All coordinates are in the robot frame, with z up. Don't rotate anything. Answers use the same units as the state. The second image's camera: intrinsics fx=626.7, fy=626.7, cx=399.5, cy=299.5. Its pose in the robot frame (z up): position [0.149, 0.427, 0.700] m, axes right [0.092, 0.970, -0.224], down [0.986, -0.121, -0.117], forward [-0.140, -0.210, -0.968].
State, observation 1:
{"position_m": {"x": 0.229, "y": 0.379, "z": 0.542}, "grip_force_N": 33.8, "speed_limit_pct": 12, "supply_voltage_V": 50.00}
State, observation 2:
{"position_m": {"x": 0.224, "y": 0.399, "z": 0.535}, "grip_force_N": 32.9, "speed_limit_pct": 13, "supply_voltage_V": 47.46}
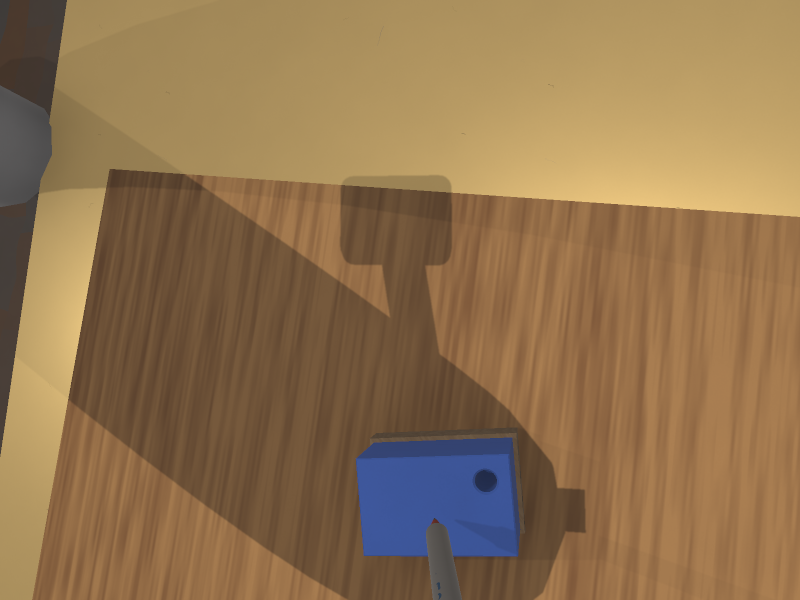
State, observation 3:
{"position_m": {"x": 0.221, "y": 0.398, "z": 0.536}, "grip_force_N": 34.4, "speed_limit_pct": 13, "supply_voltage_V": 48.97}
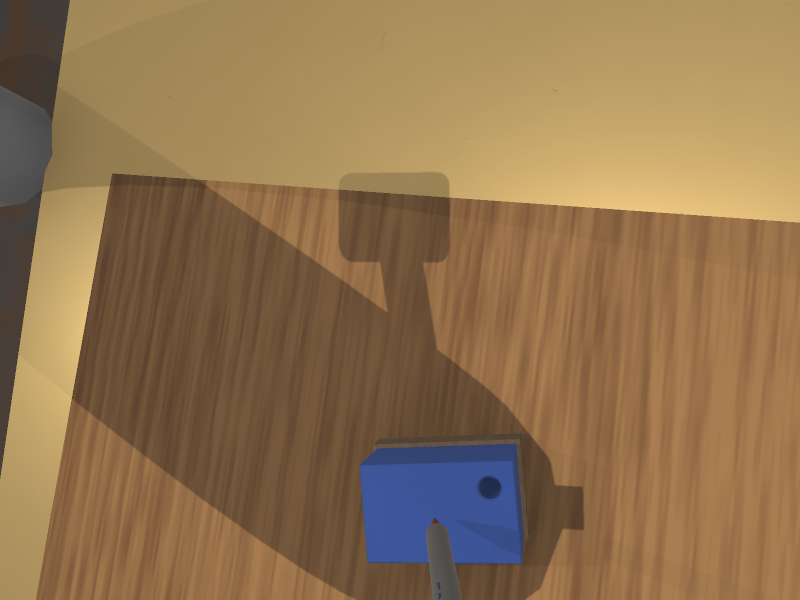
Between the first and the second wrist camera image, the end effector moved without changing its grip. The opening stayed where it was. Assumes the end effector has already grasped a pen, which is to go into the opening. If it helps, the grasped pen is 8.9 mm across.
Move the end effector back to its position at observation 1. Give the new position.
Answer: {"x": 0.229, "y": 0.379, "z": 0.542}
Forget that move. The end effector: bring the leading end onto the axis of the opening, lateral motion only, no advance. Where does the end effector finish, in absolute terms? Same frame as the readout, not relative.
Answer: {"x": 0.212, "y": 0.422, "z": 0.537}
